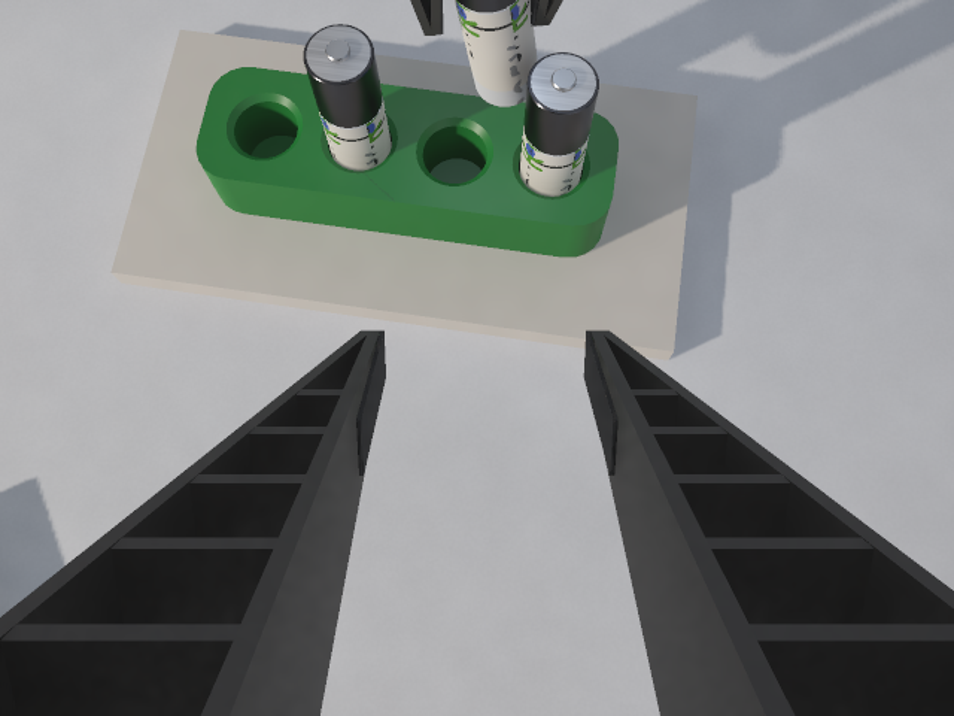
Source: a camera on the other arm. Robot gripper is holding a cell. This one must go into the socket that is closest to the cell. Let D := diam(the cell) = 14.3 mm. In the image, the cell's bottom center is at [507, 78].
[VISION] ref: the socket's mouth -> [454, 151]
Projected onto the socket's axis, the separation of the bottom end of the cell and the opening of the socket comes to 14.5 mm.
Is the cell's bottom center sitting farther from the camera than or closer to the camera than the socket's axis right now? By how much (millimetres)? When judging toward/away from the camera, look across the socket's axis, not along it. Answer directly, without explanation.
9.7 mm farther
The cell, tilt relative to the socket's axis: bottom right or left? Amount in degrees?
7 degrees right
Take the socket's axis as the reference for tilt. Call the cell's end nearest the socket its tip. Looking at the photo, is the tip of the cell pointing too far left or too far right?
It's pointing too far right.
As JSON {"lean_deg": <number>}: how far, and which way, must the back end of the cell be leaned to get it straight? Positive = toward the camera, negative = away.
{"lean_deg": -2}
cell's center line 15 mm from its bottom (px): [499, 38]
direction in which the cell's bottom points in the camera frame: [0.13, 0.26, 0.96]
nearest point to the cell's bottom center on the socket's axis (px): [453, 117]
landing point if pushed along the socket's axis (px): [505, 114]
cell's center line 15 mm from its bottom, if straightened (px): [509, 36]
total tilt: 7 degrees
